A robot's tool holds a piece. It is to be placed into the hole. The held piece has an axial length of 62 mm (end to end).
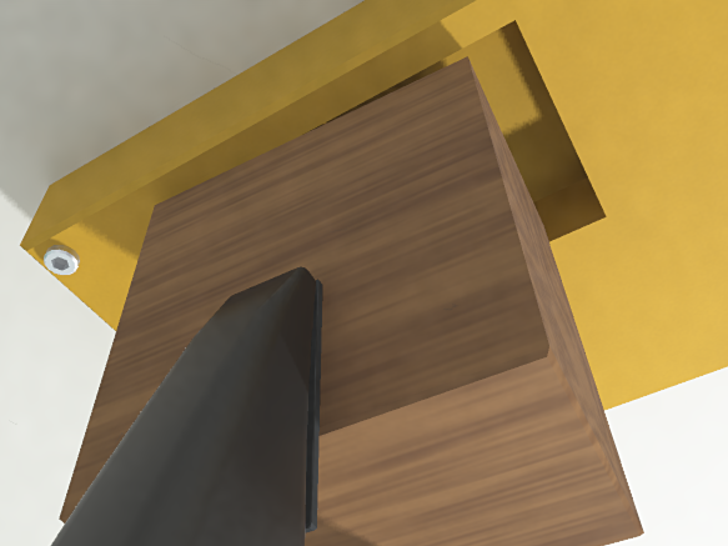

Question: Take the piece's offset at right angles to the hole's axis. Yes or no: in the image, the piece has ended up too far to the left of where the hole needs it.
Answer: Yes
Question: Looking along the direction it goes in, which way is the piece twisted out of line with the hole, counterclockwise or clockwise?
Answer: It's twisted 3° clockwise out of line.
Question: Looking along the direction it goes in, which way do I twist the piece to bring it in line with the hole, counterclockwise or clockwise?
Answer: Twist it 3° counterclockwise.
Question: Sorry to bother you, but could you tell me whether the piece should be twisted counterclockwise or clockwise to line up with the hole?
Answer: Counterclockwise
